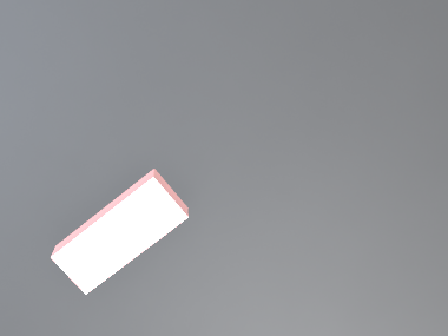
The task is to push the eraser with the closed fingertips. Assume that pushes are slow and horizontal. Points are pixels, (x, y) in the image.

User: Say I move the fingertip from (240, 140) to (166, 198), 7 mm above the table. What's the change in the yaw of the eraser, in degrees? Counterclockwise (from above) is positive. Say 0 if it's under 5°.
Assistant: 0
